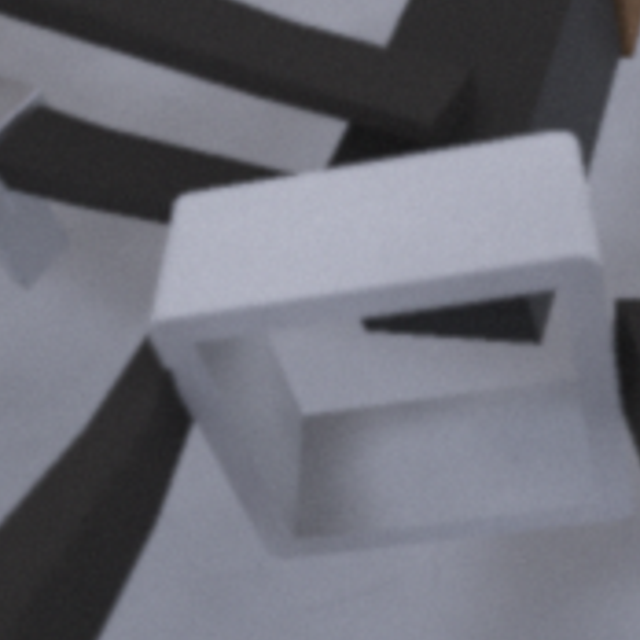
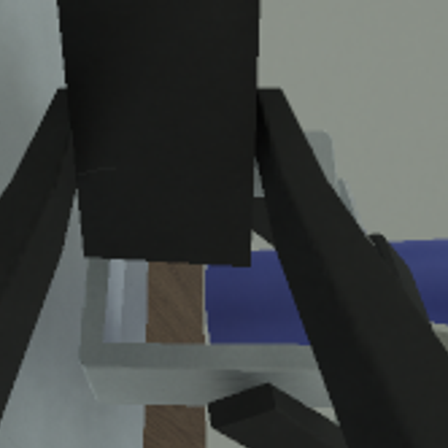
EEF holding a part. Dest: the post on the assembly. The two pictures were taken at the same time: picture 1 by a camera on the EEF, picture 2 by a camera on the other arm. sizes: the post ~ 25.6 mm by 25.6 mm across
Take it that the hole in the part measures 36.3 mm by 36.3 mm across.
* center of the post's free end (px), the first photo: (427, 276)
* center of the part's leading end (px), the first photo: (409, 302)
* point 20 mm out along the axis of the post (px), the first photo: (379, 402)
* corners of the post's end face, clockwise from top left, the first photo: (307, 203), (501, 208), (541, 345), (365, 332)
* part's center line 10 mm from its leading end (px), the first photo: (410, 367)
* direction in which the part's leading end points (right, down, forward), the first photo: [0.00, -0.68, 0.74]
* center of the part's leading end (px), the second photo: (215, 238)
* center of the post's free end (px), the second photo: (174, 203)
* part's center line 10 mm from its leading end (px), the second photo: (217, 263)
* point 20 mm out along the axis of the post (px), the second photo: (176, 287)
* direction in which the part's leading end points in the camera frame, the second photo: [-0.07, -0.66, -0.75]
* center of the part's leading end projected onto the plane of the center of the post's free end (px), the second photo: (215, 194)
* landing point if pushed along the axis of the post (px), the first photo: (433, 241)
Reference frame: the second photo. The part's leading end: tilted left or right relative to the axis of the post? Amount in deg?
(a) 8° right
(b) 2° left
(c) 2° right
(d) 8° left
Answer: b
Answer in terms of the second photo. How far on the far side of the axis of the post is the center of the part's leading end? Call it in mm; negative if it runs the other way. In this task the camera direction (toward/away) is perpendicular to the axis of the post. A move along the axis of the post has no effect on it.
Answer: 2.0
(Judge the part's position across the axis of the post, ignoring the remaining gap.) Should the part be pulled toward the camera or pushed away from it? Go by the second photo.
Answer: pulled
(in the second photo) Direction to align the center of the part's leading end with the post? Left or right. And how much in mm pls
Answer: 6.9 mm left
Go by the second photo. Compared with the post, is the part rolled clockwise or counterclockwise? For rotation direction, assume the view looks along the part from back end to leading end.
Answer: clockwise
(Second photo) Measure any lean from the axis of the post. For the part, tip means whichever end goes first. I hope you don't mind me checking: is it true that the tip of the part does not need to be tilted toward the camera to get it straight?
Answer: Yes
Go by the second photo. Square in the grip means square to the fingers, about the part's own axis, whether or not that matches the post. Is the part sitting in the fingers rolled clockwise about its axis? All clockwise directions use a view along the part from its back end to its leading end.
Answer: no
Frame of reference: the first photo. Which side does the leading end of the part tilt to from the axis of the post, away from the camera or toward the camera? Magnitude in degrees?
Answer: 10° away
